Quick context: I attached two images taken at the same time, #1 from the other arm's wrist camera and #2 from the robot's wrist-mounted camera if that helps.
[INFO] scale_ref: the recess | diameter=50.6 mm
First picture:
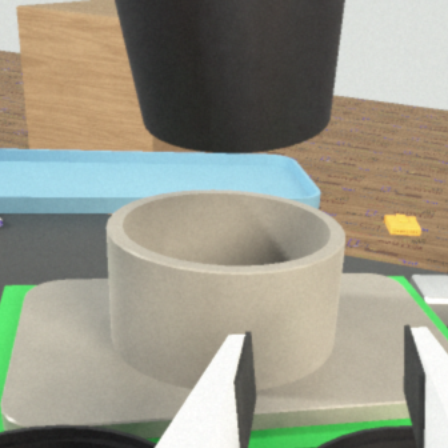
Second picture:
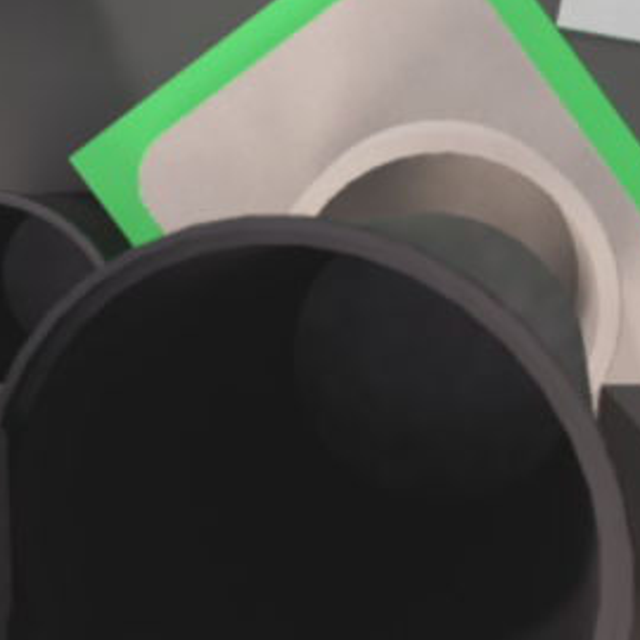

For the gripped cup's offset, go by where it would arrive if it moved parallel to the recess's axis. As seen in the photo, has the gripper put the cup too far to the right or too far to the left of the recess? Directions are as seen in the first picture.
It has put it too far to the right.
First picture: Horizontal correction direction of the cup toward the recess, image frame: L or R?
L
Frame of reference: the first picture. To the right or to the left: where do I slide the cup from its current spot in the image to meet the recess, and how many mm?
To the left, 1 mm
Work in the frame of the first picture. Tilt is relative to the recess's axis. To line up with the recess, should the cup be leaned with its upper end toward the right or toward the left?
Its upper end should be leaned toward the right.
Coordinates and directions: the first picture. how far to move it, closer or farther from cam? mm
farther, 2 mm
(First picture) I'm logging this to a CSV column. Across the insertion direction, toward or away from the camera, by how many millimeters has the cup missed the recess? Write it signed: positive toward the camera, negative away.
2
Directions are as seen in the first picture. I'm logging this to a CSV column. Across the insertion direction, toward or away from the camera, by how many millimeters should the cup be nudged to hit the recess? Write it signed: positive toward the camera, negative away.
-2
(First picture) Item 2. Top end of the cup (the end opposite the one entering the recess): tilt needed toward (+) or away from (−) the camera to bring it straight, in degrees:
-10°
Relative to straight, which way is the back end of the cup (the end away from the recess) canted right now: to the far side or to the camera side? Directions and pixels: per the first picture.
Camera side
